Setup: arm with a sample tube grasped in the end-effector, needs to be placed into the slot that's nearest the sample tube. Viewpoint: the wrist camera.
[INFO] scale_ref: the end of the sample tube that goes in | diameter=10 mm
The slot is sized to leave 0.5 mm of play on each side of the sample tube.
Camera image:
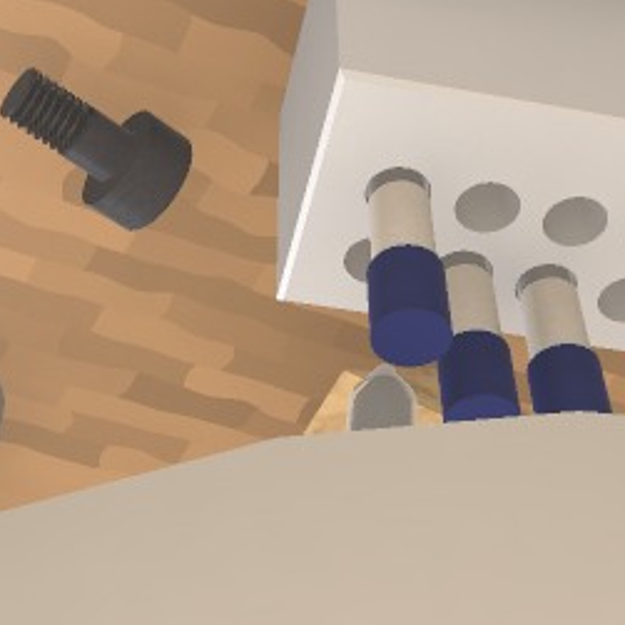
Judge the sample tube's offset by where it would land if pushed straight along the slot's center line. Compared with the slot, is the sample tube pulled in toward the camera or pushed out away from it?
Pulled in
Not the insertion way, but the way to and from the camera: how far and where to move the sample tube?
5.5 mm farther from the camera
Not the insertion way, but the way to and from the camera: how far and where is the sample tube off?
5.5 mm too close to the camera
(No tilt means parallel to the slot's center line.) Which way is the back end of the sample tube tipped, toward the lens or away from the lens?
Toward the lens
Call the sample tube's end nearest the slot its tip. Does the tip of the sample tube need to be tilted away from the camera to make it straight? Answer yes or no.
no
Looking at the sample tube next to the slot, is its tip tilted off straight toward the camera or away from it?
Its tip is tilted off away from the camera.
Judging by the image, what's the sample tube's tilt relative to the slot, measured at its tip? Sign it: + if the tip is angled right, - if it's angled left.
4.1°
